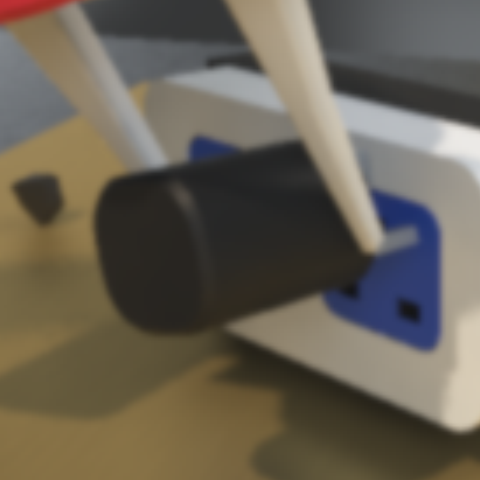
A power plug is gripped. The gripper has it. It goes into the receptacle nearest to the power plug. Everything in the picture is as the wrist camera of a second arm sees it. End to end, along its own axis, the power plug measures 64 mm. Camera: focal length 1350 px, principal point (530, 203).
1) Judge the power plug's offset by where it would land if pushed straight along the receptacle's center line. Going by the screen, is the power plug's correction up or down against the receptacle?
The correction is down on the screen.
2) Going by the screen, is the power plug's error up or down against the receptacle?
The error is up on the screen.
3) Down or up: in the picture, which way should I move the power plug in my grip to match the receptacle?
down
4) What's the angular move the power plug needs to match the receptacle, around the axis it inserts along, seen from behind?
16 degrees clockwise
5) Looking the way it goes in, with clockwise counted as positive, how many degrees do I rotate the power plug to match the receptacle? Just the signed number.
+16
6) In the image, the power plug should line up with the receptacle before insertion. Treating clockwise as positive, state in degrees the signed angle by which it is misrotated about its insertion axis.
-16°
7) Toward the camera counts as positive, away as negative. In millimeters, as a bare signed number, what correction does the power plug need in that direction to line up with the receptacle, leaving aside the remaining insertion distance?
-7.6
